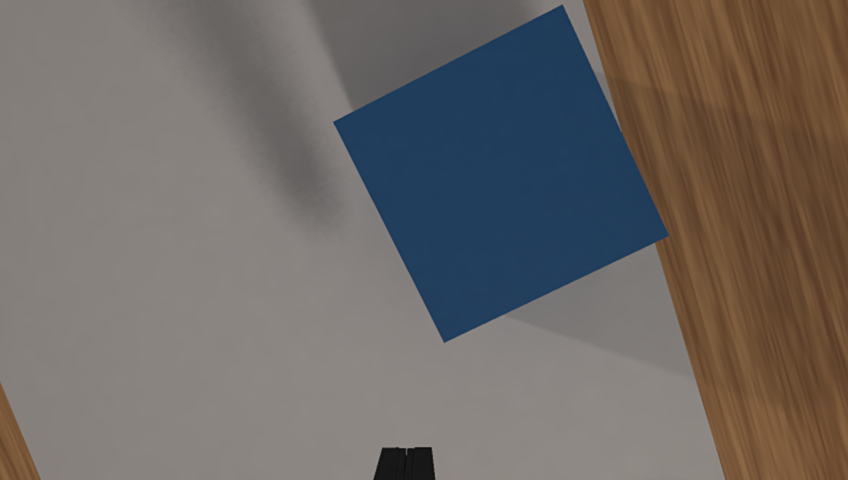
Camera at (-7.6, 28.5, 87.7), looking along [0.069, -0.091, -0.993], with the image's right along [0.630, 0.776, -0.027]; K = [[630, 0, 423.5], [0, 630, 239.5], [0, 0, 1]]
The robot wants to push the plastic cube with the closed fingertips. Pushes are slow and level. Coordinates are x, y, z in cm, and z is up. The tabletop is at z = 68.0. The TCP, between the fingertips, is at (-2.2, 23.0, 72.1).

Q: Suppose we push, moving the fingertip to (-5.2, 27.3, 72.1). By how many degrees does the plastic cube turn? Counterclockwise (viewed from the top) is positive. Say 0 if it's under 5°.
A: 0
